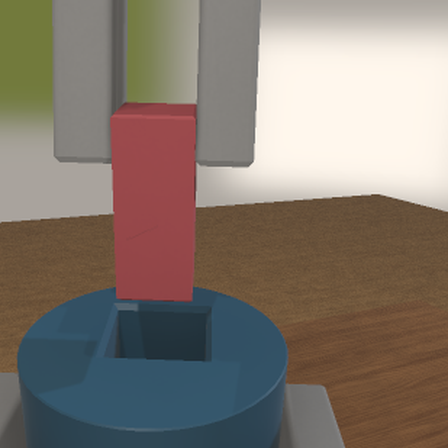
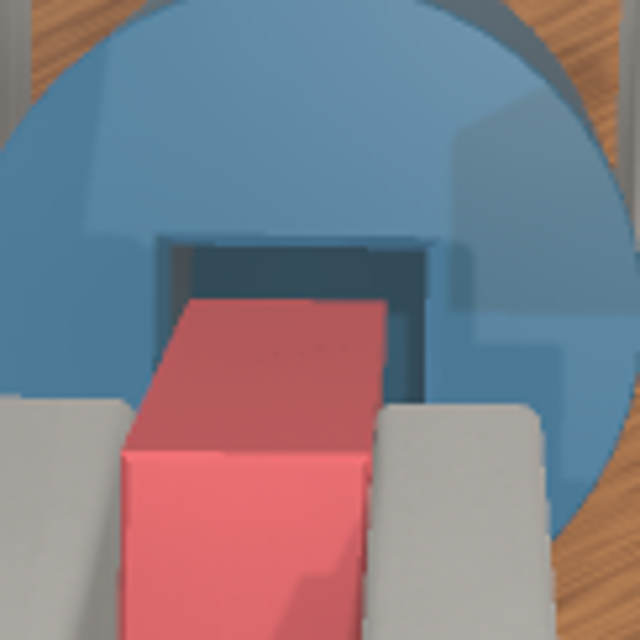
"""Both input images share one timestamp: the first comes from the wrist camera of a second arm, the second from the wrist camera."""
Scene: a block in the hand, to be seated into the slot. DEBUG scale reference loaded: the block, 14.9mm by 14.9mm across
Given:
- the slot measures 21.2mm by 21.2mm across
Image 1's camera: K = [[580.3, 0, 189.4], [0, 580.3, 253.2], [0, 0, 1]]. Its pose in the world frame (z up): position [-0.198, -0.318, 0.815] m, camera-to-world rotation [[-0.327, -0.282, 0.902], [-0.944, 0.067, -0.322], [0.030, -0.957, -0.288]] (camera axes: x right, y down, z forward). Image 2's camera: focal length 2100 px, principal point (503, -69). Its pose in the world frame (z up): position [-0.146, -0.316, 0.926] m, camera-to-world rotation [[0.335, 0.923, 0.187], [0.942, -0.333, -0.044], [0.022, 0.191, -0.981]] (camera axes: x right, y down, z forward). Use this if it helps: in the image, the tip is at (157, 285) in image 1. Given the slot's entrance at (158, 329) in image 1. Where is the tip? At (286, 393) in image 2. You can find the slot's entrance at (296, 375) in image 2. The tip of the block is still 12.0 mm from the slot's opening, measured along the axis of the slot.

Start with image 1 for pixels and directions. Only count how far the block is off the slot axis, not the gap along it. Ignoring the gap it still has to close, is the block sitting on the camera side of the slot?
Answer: Yes

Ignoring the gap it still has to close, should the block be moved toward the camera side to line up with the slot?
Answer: No
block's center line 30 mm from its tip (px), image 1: (156, 143)
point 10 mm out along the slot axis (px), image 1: (158, 289)
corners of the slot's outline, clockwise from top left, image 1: (118, 305), (206, 308), (205, 358), (102, 354)
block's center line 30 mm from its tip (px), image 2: (253, 537)
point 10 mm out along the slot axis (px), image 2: (288, 413)
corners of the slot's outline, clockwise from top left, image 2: (169, 248), (427, 252), (421, 501), (166, 498)
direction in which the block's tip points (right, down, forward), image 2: [-0.03, -0.08, 1.00]
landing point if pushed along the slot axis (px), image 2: (297, 349)
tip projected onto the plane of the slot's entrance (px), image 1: (157, 334)
